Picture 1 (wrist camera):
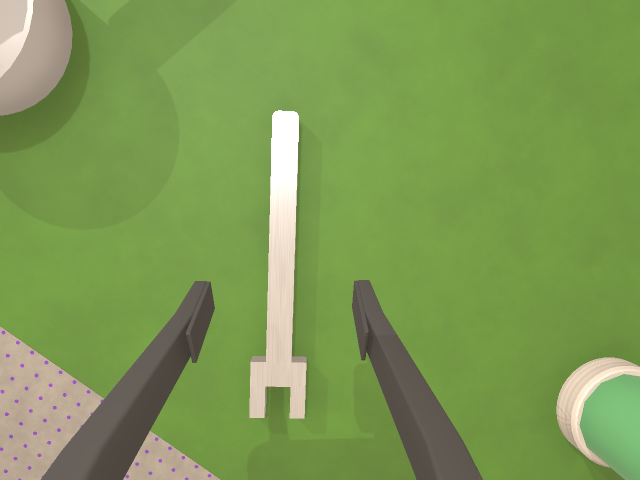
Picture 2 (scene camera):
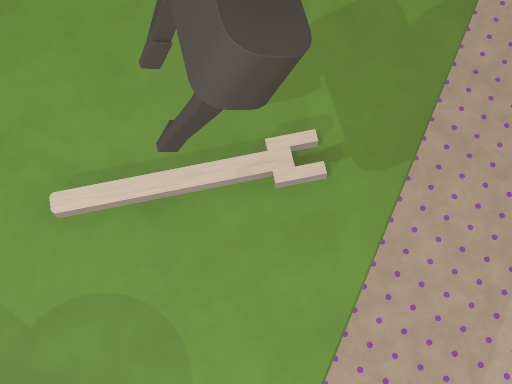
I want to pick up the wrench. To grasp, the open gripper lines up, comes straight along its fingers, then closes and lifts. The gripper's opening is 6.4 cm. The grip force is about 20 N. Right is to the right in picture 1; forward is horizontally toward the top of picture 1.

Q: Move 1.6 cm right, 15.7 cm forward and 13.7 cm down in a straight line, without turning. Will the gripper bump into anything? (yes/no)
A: yes
